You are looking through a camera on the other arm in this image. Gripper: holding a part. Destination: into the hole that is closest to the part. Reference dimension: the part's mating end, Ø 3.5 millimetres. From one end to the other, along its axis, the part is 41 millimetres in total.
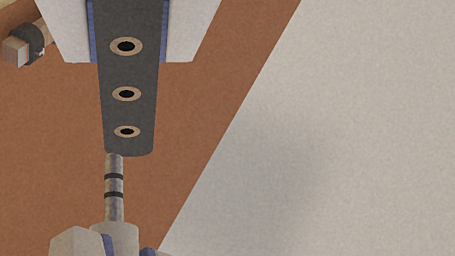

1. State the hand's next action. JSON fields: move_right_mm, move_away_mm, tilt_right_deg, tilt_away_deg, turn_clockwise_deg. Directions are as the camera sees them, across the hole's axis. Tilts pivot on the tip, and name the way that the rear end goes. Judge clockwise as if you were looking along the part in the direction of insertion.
{"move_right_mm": 2.5, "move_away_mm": 5.1, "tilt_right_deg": -1, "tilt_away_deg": -1, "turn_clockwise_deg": 0}
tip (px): [113, 155]
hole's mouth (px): [126, 46]
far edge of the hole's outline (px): [126, 51]
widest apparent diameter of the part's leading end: 13 px
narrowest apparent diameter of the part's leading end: 5 px
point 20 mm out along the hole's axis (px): [126, 125]
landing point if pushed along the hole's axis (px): [114, 32]
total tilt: 1°
